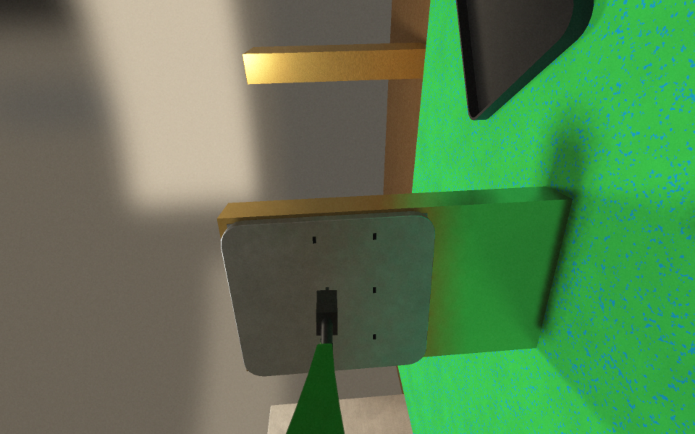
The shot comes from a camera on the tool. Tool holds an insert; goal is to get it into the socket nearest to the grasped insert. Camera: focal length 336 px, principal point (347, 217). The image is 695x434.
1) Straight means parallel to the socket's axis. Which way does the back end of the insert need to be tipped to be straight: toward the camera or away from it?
The back end needs to be tipped away from the camera.
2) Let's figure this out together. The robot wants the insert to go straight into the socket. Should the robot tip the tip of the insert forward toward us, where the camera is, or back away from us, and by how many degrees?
Forward toward us, 2 degrees.
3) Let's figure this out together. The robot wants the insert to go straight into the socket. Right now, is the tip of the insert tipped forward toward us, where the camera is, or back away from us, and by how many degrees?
Back away from us, 2 degrees.
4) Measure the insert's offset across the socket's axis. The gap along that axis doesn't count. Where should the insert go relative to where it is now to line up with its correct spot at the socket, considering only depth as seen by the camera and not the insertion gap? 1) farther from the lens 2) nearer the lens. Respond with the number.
1
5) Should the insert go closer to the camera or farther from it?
Farther
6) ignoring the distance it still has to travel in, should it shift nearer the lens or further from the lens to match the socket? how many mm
further from the lens, 3.0 mm
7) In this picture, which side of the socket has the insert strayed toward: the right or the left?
It has strayed toward the right.
